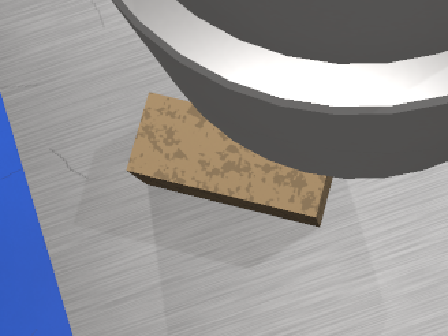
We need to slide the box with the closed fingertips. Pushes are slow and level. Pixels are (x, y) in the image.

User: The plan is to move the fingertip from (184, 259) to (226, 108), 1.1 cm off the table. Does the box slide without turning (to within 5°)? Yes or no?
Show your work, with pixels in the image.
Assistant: In the image, it goes mostly up.
The center of mass is at (237, 162).
The push's line passes left of the center of mass.
Pushing up, left of the center of mass, turns it clockwise.
Answer: No
